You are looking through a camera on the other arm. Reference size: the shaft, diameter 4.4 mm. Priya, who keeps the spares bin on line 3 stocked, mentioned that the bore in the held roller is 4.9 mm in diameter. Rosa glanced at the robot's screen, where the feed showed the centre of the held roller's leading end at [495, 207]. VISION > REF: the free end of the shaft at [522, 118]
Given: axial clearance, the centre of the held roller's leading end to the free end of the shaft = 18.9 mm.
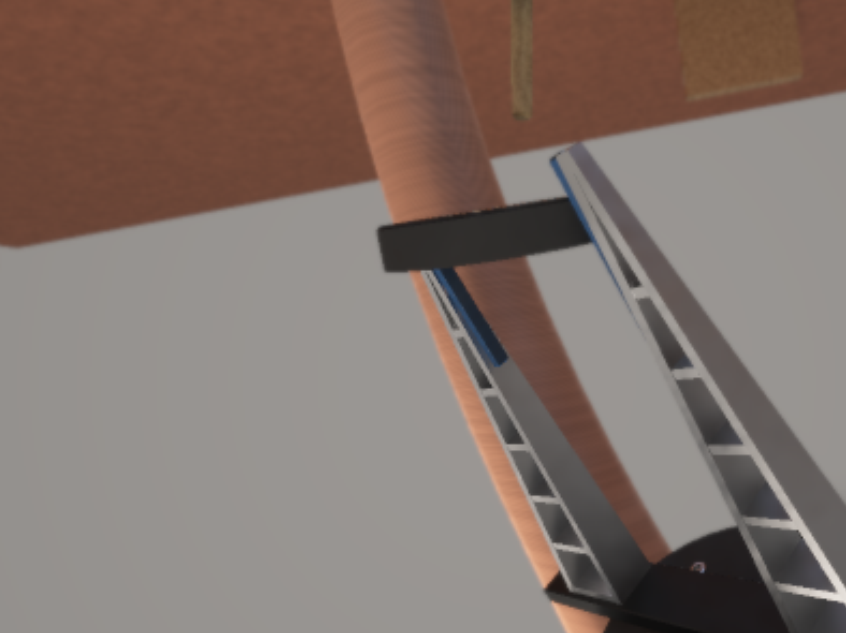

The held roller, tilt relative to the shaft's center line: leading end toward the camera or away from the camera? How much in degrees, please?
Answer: toward, 11°
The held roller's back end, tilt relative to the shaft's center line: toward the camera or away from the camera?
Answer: away
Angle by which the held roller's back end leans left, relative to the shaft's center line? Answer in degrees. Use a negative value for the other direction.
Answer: -9
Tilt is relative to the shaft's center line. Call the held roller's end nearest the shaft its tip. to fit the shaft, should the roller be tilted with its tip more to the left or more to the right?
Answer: right
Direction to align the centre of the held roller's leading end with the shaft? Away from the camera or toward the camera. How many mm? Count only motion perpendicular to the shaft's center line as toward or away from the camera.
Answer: away, 1 mm
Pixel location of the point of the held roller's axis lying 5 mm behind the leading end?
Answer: [499, 231]
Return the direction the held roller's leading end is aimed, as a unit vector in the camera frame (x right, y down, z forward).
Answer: [-0.15, -0.96, -0.24]
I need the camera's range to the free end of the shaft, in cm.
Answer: 16.4 cm
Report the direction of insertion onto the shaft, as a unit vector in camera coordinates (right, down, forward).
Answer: [0.00, -1.00, -0.04]
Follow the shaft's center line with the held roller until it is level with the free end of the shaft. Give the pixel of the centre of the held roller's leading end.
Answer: [495, 116]
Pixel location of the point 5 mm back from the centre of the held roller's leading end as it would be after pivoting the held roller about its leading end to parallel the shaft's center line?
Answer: [495, 231]
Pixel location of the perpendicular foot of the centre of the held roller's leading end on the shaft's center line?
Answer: [522, 208]
